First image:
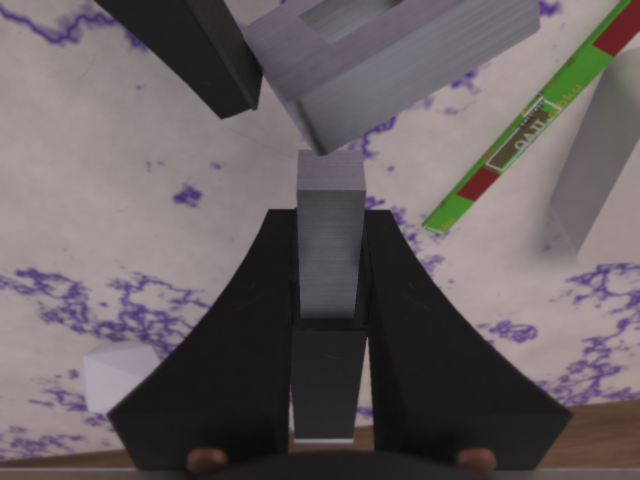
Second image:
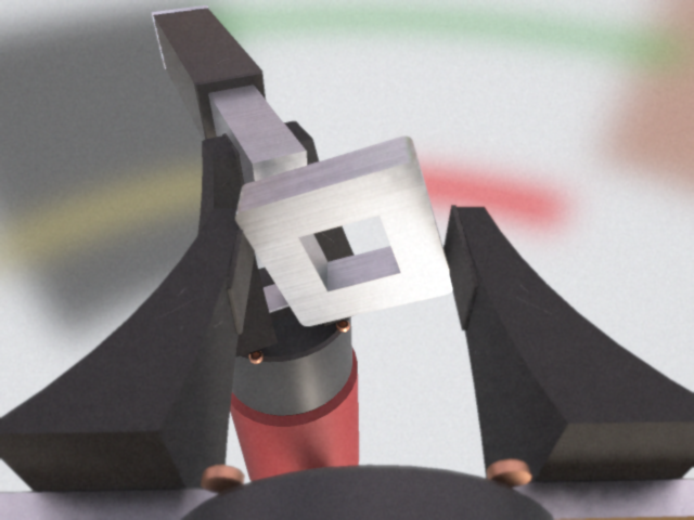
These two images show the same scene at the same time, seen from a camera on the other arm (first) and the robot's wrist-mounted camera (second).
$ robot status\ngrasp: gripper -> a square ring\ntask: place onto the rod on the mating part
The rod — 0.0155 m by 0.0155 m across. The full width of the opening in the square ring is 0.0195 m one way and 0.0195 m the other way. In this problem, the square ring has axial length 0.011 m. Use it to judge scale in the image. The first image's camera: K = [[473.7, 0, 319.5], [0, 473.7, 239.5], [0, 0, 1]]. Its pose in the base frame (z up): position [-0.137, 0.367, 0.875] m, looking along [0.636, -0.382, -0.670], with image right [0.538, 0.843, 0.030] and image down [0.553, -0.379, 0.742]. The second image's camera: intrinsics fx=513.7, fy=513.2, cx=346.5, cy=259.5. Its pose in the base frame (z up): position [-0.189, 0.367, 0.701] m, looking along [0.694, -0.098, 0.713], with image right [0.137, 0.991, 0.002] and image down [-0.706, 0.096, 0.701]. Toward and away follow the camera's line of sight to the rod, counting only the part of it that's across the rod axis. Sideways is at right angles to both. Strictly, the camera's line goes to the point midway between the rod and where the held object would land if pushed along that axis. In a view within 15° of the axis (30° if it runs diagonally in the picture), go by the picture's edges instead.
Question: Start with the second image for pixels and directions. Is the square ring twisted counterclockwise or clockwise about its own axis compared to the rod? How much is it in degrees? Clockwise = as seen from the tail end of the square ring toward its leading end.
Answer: 19° counterclockwise

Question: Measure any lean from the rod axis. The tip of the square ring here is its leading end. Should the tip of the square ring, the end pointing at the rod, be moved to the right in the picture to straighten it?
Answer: No

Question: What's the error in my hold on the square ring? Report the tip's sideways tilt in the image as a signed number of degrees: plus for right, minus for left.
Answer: 22°

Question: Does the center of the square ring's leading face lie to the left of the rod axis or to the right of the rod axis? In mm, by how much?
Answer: 7.8 mm right

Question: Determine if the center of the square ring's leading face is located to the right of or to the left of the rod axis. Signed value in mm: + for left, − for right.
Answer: -7.8

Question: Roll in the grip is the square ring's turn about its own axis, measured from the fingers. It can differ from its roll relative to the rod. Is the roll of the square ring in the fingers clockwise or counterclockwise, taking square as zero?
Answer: counterclockwise

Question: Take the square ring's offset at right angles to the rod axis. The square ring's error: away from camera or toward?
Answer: Away from the camera.

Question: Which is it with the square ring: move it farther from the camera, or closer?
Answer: Move it closer to the camera, 3.9 mm.
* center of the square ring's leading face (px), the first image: (379, 55)
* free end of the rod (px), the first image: (330, 168)
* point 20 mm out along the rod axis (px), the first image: (333, 88)
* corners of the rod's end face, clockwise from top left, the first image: (298, 149), (361, 150), (366, 190), (296, 189)
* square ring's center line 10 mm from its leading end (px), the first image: (361, 6)
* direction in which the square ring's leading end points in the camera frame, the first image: [0.40, 0.63, 0.67]
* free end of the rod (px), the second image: (282, 180)
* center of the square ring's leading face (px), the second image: (350, 226)
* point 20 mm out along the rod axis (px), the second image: (308, 220)
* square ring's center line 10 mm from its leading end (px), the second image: (351, 253)
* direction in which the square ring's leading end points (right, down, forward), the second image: [-0.02, -0.69, 0.72]
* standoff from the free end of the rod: 26.9 mm
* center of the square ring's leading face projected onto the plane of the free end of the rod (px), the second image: (310, 173)
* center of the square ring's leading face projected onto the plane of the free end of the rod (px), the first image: (368, 169)
